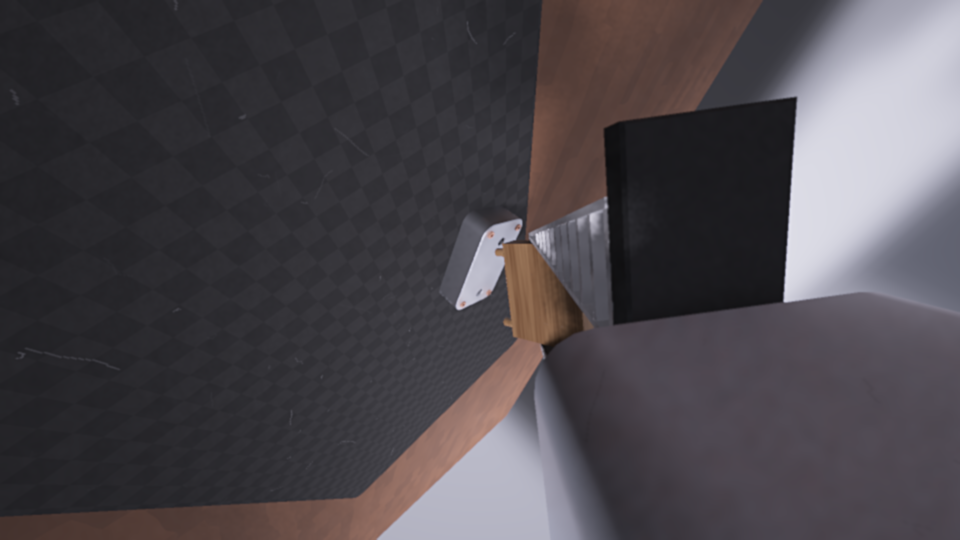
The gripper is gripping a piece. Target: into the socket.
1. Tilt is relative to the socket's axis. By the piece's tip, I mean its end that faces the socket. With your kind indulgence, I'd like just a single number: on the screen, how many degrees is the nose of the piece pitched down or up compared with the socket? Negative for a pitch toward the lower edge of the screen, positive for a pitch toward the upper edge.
-25°
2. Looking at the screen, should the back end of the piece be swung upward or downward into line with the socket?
downward
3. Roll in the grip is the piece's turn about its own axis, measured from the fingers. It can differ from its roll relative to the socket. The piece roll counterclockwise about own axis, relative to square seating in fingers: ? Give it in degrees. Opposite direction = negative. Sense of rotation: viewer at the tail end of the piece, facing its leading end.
0
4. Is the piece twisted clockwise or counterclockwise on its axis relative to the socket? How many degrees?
Counterclockwise, 2°
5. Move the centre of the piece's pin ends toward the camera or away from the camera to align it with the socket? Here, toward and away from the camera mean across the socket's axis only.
Away
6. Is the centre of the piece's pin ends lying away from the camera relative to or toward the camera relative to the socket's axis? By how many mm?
Toward, 14 mm
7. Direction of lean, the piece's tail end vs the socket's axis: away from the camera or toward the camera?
Toward
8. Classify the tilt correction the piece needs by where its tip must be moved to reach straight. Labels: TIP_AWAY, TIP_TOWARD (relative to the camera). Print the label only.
TIP_TOWARD
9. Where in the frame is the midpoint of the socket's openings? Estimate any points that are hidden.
(490, 268)
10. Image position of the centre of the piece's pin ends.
(501, 287)
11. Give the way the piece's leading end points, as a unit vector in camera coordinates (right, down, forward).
[-0.71, -0.06, 0.70]
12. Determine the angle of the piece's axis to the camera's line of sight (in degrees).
50°
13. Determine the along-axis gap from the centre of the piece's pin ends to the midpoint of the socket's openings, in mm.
18 mm
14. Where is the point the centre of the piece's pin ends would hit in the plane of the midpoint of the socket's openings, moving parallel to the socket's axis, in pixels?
(478, 268)
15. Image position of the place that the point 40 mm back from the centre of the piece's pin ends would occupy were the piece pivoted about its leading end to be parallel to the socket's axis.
(558, 335)
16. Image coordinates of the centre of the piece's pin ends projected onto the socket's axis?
(512, 286)
